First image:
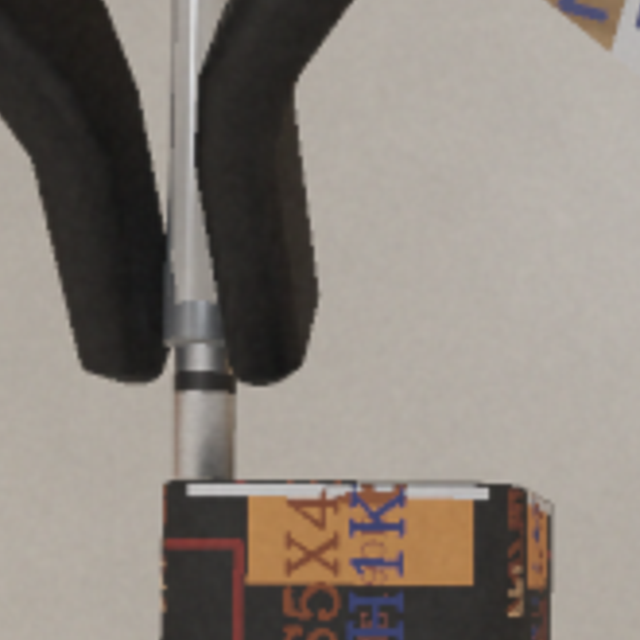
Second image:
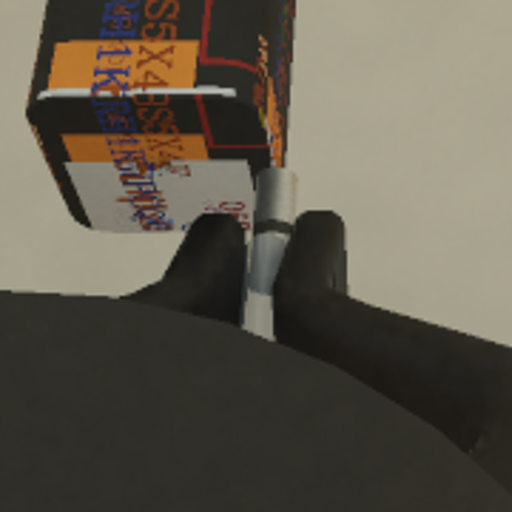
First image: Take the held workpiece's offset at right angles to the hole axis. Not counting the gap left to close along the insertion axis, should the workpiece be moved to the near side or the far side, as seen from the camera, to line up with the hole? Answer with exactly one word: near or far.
near
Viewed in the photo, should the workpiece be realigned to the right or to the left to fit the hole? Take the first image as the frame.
Right
